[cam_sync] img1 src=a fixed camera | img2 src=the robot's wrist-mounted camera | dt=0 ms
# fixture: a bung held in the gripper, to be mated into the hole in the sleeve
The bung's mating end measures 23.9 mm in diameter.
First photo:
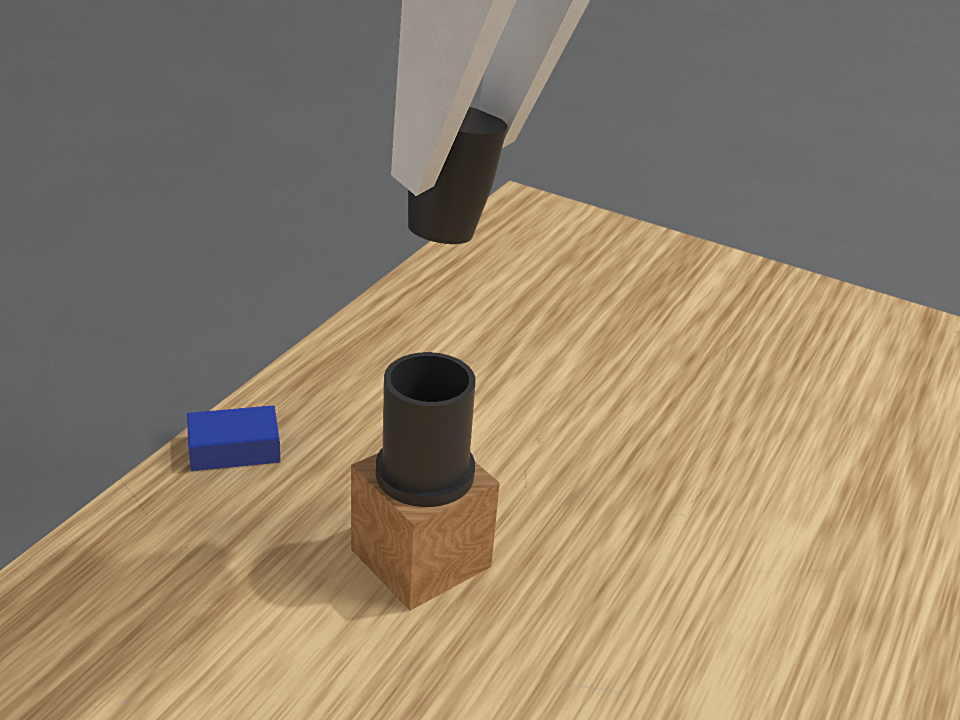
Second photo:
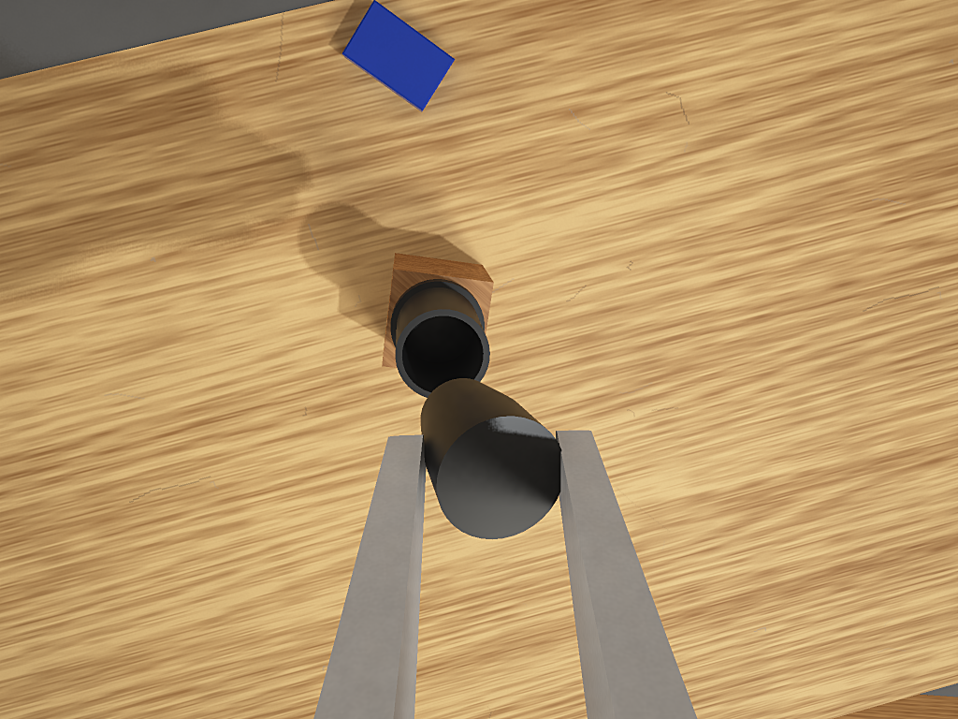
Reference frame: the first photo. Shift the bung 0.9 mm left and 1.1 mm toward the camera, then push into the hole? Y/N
No. Swing the bung's rear end 7° left and 7° toward the camera, pivoting on its leading end. Then make that move, and push it straight in.
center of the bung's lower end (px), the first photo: (440, 230)
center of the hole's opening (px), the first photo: (429, 378)
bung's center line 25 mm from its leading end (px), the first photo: (456, 145)
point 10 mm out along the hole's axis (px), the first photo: (431, 351)
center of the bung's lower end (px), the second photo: (460, 416)
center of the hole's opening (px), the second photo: (443, 355)
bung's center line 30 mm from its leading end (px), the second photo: (497, 472)
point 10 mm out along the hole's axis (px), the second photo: (444, 365)
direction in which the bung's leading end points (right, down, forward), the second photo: [-0.28, -0.28, 0.92]
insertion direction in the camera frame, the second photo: [-0.11, -0.28, 0.95]
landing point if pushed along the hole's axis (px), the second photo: (447, 355)
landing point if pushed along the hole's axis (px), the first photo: (432, 376)
